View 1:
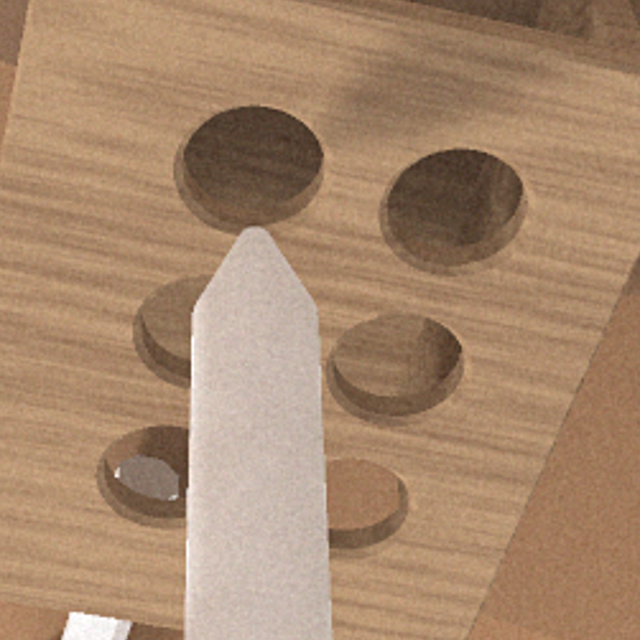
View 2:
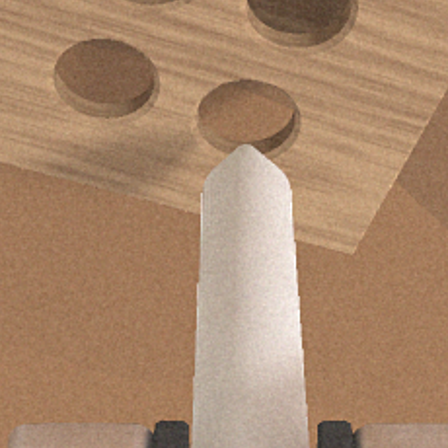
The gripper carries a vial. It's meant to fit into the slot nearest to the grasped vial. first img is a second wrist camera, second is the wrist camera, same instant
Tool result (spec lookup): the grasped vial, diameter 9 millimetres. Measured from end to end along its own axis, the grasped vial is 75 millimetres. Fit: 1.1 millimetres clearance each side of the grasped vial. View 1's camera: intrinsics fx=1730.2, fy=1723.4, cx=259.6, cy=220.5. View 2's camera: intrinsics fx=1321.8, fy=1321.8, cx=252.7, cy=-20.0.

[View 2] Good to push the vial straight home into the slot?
No. Tilt the vial's back end 11.1 degrees away from the viewer, pivoting on its tip. Move the vial 1.5 mm away from the viewer. Then push it straight in.
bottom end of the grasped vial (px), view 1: (254, 237)
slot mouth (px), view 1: (253, 171)
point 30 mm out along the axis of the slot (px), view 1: (252, 428)
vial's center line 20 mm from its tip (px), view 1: (256, 453)
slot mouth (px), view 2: (245, 122)
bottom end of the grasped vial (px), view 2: (245, 153)
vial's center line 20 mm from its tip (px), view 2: (247, 264)
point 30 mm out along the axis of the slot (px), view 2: (244, 334)
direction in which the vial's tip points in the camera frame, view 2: [-0.01, -0.39, 0.92]
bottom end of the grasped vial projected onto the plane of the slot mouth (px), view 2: (246, 112)
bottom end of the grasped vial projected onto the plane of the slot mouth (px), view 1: (254, 187)
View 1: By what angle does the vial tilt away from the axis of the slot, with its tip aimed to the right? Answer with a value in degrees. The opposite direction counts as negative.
-0.6
